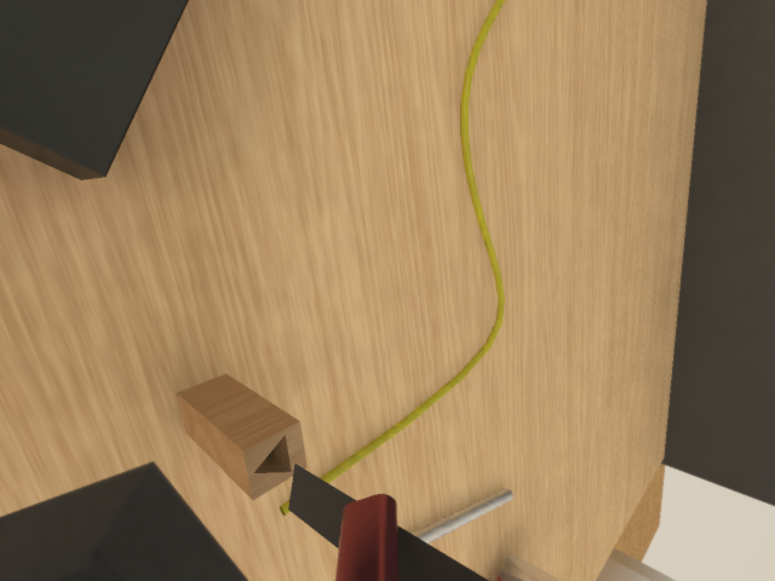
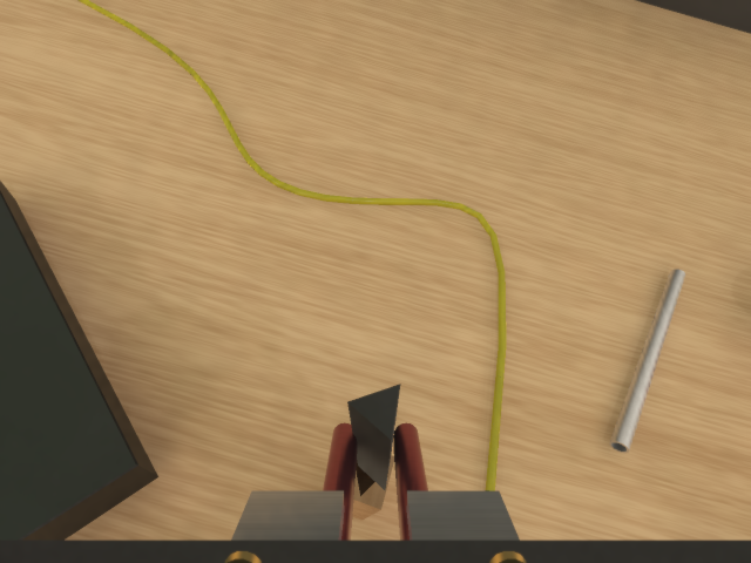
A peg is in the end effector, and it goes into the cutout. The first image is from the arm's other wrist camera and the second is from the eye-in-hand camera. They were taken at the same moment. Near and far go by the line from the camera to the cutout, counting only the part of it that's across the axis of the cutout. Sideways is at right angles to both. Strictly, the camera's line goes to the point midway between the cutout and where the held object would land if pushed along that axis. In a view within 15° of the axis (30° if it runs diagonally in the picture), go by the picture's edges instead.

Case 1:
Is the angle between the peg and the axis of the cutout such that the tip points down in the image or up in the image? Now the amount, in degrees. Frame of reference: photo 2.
down, 1.2°

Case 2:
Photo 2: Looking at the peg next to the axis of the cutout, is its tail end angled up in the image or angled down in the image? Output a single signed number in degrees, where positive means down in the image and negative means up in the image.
-1.2

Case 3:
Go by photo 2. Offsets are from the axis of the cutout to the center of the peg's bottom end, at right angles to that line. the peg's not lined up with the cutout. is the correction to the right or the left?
to the left

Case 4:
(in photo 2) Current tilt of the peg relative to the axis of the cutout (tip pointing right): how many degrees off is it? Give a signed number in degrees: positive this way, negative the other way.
9.1

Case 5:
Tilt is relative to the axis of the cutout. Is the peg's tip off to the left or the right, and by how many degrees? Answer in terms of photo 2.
The right, 9.1°

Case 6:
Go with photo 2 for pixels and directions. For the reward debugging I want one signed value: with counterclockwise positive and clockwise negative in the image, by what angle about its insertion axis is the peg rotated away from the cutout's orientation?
36.4°

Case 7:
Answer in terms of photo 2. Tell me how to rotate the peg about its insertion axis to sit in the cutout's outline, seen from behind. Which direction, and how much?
Clockwise, 36.4 degrees

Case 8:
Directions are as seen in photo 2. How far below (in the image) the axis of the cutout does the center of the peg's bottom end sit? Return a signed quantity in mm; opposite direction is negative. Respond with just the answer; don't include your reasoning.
0.3
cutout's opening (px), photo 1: (277, 459)
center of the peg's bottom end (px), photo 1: (302, 484)
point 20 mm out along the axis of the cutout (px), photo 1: (322, 496)
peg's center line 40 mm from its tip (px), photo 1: (418, 561)
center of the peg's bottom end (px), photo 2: (378, 469)
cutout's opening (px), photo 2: (367, 474)
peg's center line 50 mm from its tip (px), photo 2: (379, 421)
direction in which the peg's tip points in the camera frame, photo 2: [0.00, 0.56, 0.83]
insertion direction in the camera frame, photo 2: [-0.16, 0.54, 0.83]
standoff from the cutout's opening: 11.1 mm
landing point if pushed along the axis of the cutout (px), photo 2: (372, 475)
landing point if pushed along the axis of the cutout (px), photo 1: (279, 465)
